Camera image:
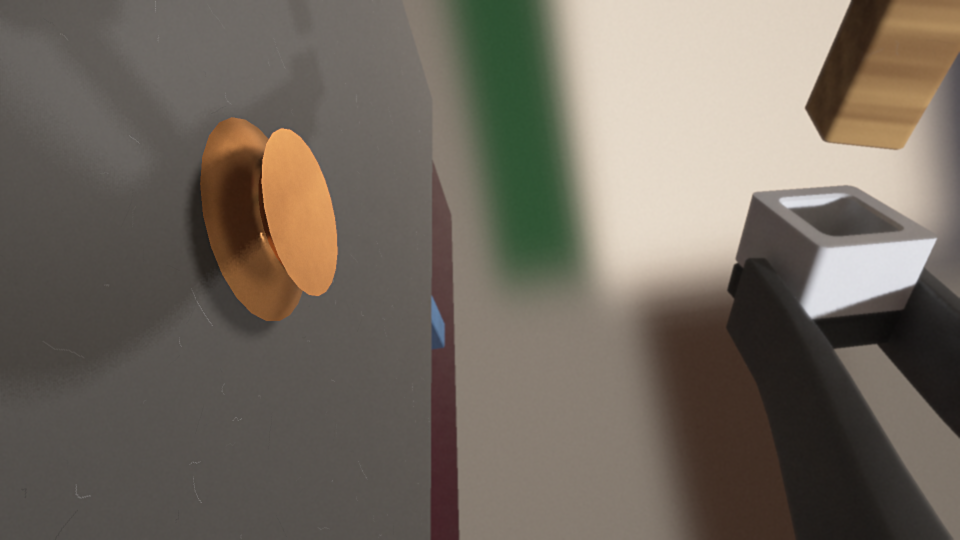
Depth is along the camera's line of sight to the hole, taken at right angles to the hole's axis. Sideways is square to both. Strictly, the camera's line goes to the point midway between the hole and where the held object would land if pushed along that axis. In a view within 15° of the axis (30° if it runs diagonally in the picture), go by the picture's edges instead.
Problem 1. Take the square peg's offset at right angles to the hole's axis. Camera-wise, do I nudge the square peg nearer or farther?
nearer
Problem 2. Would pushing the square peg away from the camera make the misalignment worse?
Yes
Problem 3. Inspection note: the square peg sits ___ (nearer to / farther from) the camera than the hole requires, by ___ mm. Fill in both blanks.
Farther from, 11 mm
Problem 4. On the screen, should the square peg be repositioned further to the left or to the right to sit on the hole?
It should be repositioned further to the right.
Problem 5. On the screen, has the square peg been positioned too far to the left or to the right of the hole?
It has been positioned too far to the left.
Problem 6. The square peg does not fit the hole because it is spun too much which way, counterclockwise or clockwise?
clockwise
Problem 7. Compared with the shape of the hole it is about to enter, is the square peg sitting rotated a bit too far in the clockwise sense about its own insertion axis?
Yes
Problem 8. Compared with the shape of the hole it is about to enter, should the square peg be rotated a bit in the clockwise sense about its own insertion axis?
No
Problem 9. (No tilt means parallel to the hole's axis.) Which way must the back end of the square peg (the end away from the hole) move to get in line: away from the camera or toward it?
Away from the camera
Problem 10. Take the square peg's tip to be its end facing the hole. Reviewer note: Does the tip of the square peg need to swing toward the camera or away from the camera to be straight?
The tip needs to swing 7° toward the camera.
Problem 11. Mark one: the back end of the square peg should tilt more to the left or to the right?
left
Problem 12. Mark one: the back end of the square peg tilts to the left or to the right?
right
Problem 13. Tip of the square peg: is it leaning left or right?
Left.
